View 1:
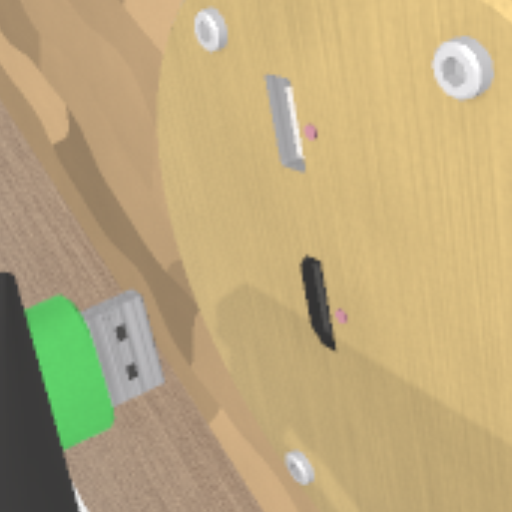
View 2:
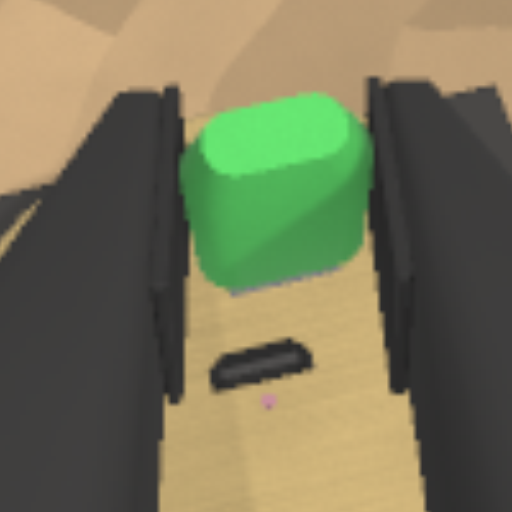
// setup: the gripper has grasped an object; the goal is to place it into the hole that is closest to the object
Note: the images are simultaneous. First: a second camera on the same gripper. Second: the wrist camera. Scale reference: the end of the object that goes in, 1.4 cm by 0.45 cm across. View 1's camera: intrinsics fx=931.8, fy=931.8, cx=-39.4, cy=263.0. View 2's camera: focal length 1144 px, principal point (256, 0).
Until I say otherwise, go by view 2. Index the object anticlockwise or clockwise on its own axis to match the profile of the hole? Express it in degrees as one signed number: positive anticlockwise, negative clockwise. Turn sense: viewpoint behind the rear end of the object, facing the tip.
0
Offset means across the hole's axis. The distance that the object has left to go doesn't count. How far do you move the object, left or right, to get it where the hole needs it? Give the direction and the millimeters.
4 mm left
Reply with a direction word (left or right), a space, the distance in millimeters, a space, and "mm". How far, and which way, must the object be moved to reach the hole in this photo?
left 4 mm
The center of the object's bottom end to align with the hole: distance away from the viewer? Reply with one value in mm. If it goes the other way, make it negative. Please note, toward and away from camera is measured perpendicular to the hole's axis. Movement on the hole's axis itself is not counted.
-5
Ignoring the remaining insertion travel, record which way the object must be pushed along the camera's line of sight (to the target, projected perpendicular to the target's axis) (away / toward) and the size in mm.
Toward, 5 mm
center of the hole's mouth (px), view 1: (317, 301)
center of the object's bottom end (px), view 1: (146, 333)
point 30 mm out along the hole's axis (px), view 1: (126, 391)
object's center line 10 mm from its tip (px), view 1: (81, 363)
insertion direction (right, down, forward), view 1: [0.91, -0.39, 0.16]
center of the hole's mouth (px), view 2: (259, 363)
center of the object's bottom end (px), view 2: (281, 268)
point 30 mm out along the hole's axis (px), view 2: (252, 288)
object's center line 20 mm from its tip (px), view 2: (278, 201)
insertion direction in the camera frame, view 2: [0.03, 0.56, 0.83]
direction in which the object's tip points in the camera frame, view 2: [0.03, 0.56, 0.83]
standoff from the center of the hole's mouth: 24 mm
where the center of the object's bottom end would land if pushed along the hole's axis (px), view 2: (283, 329)
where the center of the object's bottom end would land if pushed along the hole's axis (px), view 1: (294, 265)
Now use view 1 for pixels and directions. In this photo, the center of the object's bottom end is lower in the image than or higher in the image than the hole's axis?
higher
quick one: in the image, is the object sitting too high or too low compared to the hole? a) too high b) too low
a
